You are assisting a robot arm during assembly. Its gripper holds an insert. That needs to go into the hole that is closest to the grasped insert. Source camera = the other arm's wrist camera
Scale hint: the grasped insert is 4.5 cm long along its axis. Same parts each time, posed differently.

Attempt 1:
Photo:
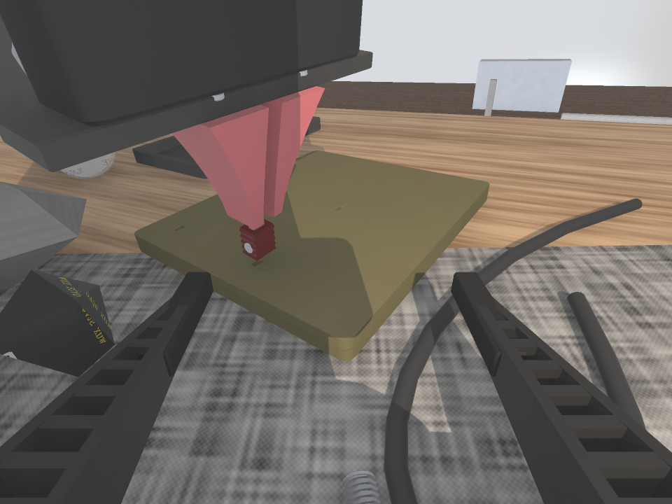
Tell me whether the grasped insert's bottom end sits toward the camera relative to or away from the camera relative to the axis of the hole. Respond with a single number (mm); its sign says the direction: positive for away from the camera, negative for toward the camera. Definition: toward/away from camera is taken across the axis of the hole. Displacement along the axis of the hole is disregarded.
0.5
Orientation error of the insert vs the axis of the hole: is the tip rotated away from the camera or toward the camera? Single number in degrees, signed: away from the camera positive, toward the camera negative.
7
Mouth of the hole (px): (257, 262)
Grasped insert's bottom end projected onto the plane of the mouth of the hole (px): (260, 260)
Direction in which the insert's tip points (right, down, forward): [-0.03, 0.79, 0.61]

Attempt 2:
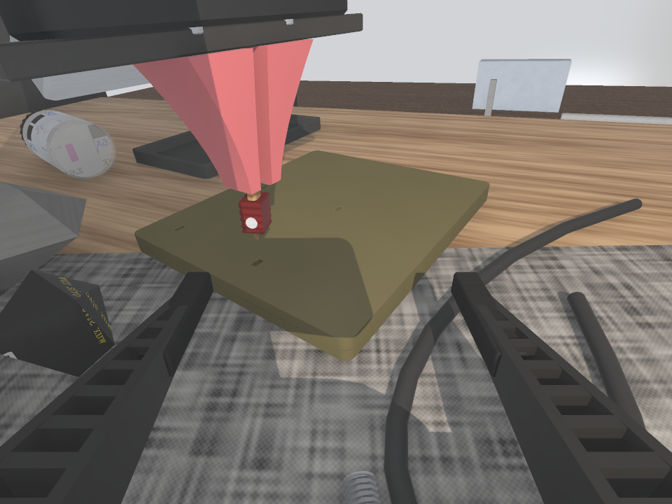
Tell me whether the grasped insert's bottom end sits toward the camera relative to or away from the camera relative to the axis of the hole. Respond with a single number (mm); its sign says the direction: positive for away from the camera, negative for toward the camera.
-3.0
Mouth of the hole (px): (257, 262)
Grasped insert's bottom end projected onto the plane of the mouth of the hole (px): (263, 265)
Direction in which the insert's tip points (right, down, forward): [-0.01, 0.86, 0.52]

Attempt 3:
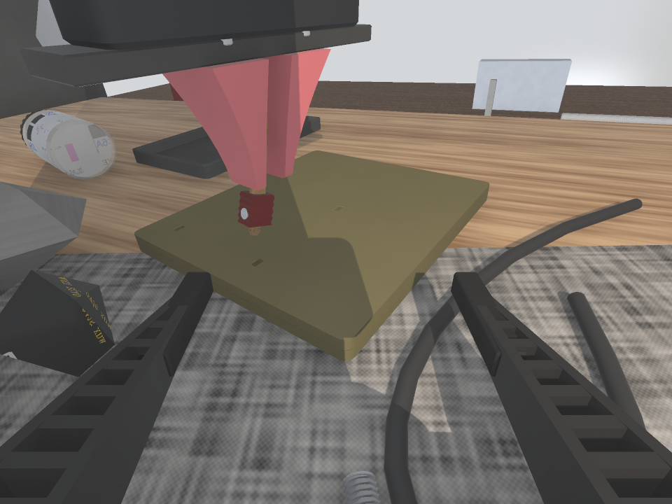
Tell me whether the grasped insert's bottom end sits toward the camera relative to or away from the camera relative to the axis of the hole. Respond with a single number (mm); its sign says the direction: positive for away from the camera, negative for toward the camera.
3.1
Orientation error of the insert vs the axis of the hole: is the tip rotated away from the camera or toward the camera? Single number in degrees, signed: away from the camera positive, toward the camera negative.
-10
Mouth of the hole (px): (257, 262)
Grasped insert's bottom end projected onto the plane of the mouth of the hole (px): (258, 257)
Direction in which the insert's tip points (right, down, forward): [-0.15, 0.94, 0.31]
